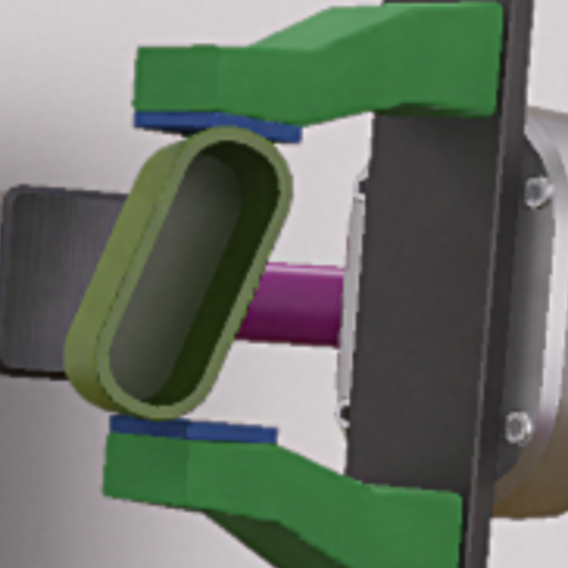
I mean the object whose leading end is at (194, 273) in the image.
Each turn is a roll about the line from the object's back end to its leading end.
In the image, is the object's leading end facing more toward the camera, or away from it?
toward

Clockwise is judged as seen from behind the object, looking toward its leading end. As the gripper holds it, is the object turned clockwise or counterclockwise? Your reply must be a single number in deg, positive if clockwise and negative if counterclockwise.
-19

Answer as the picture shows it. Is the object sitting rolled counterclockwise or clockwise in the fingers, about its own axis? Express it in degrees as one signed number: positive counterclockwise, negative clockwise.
-19
